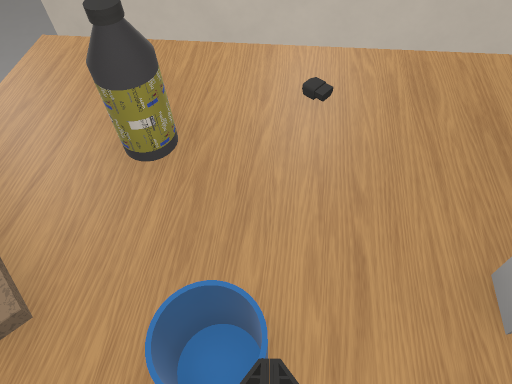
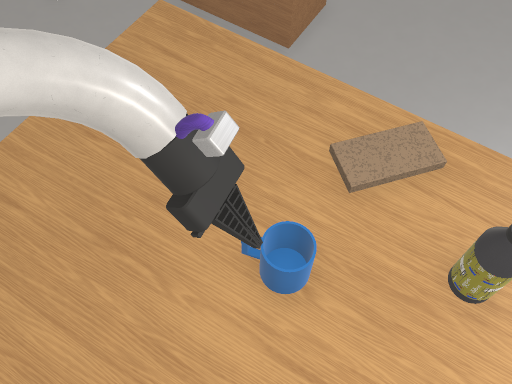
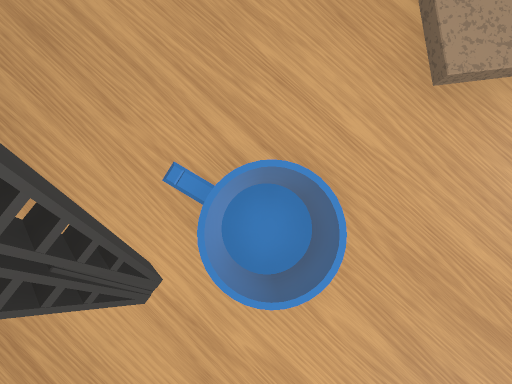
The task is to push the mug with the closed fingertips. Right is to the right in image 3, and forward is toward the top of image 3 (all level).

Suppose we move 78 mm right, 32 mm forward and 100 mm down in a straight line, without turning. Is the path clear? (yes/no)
no
